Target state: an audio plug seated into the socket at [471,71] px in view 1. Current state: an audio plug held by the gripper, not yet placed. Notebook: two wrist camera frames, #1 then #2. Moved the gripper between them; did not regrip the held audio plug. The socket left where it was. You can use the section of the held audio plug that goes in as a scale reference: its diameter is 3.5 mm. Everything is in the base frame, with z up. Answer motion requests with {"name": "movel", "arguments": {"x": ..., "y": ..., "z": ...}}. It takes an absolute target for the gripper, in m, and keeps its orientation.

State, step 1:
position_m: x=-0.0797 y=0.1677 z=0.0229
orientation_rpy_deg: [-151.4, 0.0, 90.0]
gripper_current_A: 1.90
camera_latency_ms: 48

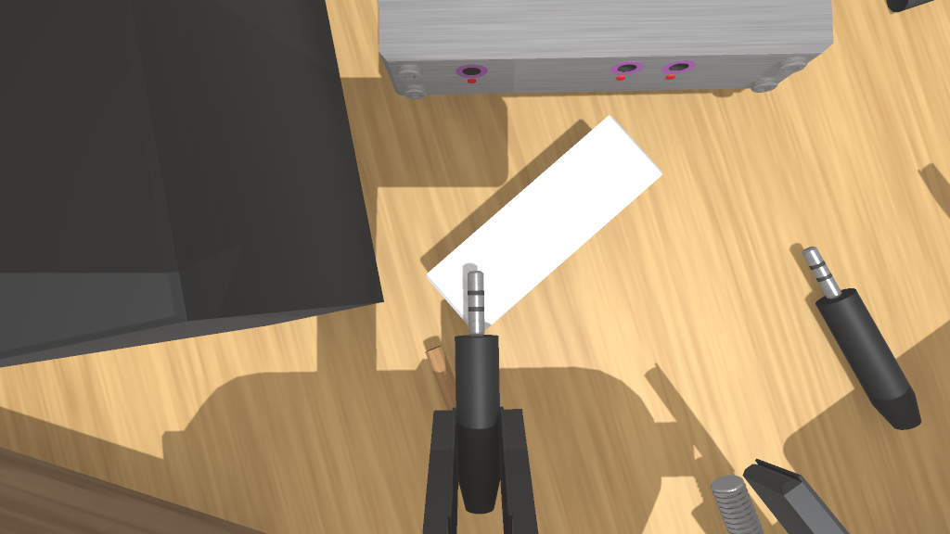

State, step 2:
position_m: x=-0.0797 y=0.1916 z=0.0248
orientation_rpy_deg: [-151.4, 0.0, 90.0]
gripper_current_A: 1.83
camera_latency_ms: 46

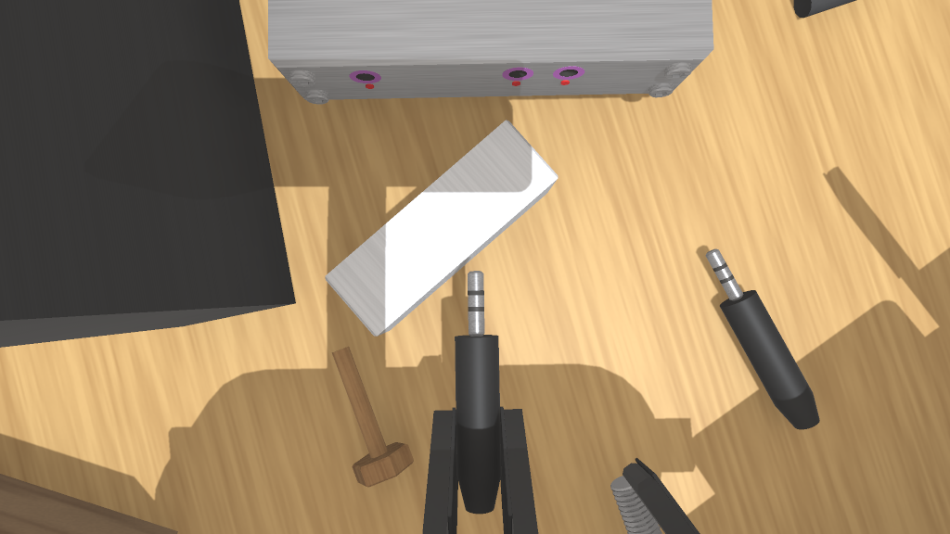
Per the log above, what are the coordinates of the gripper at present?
x=-0.0797 y=0.1916 z=0.0248
